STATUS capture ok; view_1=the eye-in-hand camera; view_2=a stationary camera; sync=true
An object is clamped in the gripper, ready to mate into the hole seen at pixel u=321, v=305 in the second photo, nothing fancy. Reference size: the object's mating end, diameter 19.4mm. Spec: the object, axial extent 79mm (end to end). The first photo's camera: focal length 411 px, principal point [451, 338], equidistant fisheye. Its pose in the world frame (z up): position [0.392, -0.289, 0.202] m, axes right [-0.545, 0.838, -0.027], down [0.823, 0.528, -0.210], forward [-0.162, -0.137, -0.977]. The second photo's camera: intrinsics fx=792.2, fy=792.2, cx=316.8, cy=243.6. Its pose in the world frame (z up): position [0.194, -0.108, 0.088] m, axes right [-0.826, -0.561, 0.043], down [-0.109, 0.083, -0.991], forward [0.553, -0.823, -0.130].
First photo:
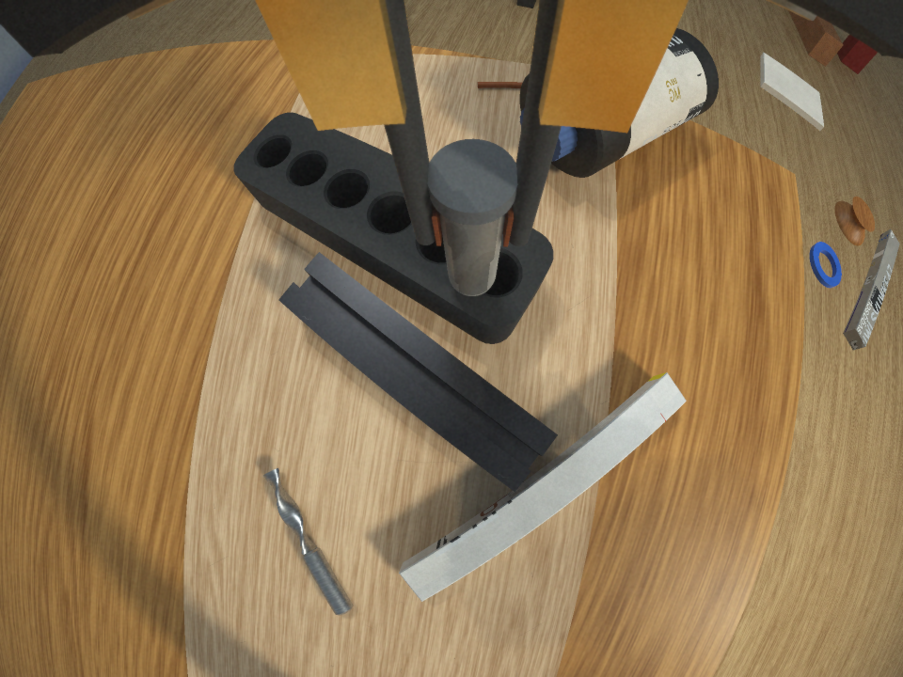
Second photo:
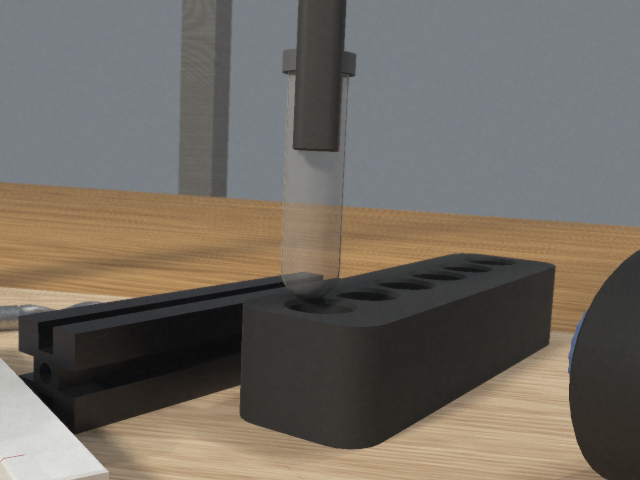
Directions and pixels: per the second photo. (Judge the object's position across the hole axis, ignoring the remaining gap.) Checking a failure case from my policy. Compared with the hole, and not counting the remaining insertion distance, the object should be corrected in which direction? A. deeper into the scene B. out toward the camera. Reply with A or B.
B

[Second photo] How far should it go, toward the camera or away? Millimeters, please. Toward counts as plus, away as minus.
+10.4 mm

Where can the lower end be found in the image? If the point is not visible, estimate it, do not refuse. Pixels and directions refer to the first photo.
[471, 280]

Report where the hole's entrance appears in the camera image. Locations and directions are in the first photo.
[495, 271]

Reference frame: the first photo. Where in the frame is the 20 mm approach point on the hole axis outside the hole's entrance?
[499, 252]

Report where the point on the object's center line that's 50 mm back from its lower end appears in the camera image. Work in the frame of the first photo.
[472, 225]

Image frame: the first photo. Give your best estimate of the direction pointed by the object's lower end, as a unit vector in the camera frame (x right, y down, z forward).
[0.04, 0.21, 0.98]

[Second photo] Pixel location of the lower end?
[309, 298]

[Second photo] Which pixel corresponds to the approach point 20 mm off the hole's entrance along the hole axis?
[323, 243]

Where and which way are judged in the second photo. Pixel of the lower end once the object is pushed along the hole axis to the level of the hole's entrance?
[309, 298]

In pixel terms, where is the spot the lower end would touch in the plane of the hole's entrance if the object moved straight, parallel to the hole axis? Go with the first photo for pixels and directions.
[471, 280]
